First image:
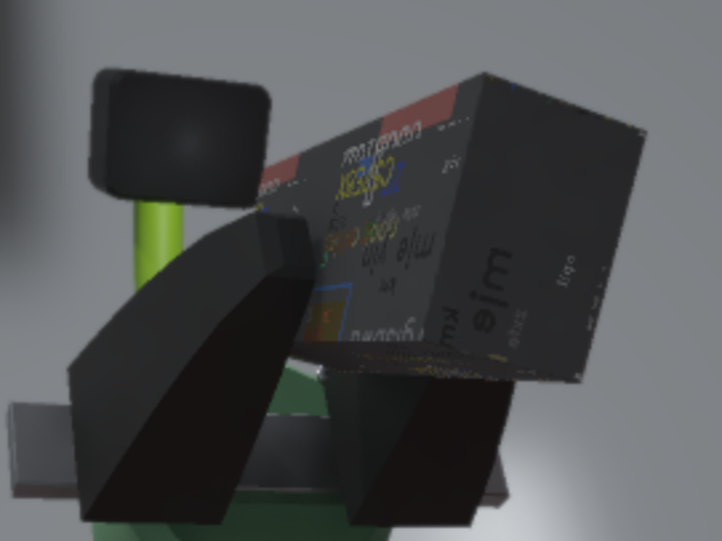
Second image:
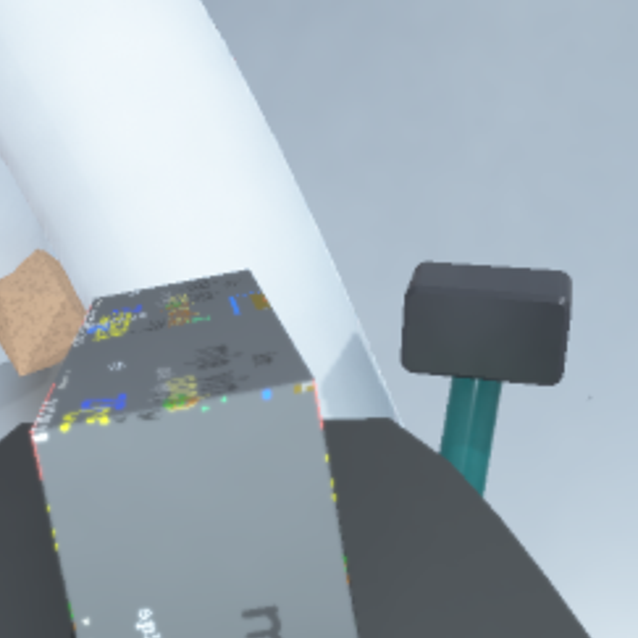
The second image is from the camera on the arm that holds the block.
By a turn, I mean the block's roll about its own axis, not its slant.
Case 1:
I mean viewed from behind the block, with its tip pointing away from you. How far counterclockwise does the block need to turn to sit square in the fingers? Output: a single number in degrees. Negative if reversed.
-10

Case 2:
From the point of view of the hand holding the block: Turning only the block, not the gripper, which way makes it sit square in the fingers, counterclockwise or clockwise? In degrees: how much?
clockwise, 10 degrees

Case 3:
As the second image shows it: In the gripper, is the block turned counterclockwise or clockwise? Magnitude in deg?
counterclockwise, 10 degrees
